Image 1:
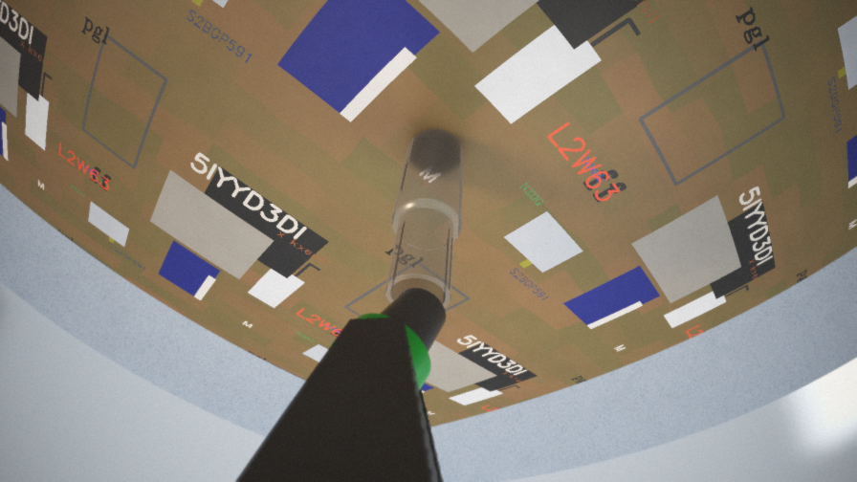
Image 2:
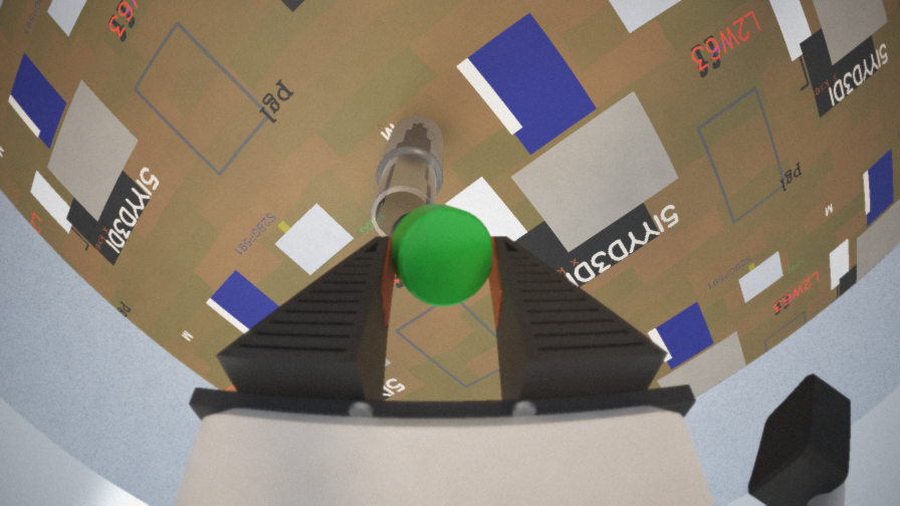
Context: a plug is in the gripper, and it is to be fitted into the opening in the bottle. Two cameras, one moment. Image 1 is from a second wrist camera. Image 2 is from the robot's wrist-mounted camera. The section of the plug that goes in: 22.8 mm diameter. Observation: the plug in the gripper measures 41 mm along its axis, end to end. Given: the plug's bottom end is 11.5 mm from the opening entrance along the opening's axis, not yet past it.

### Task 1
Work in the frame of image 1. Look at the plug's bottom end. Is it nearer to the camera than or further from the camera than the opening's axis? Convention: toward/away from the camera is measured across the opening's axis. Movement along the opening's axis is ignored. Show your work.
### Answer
Image 1: tip at (421, 310), opening at (417, 295)
Image 2: tip at (414, 236), opening at (402, 216)
Let g be the gap along the axis, d the offset away from image 1's camera, and s the offset to the right in image 1
s ≈ 2.3 mm
In image 1 it looks 5.4 mm out along the axis: 0.8 g + 0.6 d - 0.01 s = 5.4
In image 2 it looks 6.2 mm across the axis (right is positive): -1.0 d + 0.02 s = 6.2
Solving: g = 11.4 mm, d = -6.2 mm
=> Nearer
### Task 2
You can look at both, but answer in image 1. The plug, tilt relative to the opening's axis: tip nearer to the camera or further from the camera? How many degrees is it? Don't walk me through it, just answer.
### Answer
Further, 16°
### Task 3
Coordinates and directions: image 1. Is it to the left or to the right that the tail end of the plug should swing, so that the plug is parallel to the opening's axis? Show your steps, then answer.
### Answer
Tip at (421, 310)
10 mm back along its center line: (410, 324)
If it were straight, that would be at (419, 331)
The difference has a component of 9.8 px to the left
At about 2.68 px/mm, that's 9.8 / 2.68 = 3.7 mm
Its tail end leans asin(3.7 / 10) = 22° that way, so its tip points to the right
=> Right
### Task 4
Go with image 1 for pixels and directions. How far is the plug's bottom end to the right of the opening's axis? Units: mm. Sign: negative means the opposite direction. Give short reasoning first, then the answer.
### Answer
Tip at (421, 310), opening at (417, 295)
Gap along the axis ≈ 11.5 mm
Pushed straight in, it lands at (424, 287)
Its miss has a component of 5.5 px to the right
Scale that way ≈ 2.42 px/mm
Offset = 5.5 / 2.42 = 2.3 mm
=> 2.3
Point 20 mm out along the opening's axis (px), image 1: (412, 336)
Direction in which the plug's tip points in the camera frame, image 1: [0.42, -0.43, 0.80]
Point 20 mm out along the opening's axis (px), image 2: (398, 240)
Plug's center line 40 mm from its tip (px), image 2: (448, 258)
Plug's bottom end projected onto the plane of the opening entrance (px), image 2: (416, 223)
